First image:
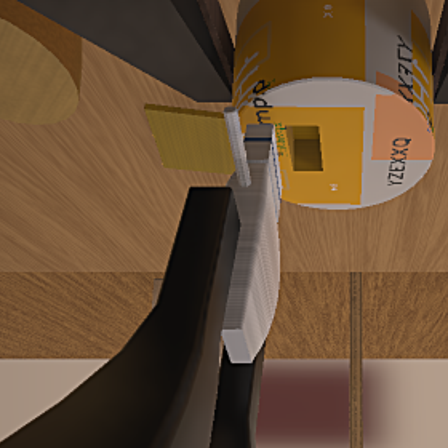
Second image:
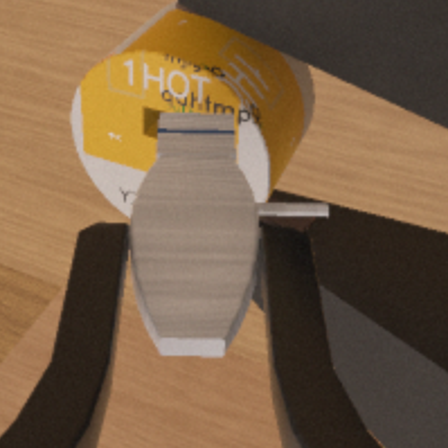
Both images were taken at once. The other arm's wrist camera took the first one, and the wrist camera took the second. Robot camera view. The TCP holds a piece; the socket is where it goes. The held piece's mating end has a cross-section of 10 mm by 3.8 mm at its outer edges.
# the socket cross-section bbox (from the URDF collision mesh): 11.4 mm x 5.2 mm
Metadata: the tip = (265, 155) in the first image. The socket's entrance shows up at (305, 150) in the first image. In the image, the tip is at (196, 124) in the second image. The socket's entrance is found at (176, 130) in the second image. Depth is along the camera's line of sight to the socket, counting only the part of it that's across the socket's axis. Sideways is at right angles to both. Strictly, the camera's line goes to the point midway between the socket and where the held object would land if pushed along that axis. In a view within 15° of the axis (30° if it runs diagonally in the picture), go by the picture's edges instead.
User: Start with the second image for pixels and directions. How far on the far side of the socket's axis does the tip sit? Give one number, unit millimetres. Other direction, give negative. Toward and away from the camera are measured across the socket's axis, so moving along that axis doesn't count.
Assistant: -7.3

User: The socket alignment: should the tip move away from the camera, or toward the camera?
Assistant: Away

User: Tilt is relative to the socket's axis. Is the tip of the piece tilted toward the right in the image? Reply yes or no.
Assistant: no

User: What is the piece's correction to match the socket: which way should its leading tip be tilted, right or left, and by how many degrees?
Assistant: Right, 20 degrees
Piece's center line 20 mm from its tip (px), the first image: (252, 244)
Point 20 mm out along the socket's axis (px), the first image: (302, 264)
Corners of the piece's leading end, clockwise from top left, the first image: (248, 124), (273, 124), (281, 183), (258, 183)
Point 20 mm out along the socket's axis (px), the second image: (108, 210)
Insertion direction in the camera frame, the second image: [0.42, -0.41, 0.81]
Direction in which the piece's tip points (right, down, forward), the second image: [0.02, -0.47, 0.88]
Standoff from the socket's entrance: 4.7 mm
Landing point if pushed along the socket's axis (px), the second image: (210, 107)
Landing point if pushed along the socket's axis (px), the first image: (266, 127)

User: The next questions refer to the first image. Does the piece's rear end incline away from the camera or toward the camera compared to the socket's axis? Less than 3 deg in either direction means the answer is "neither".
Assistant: Toward

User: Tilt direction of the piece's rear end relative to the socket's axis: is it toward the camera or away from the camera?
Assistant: Toward
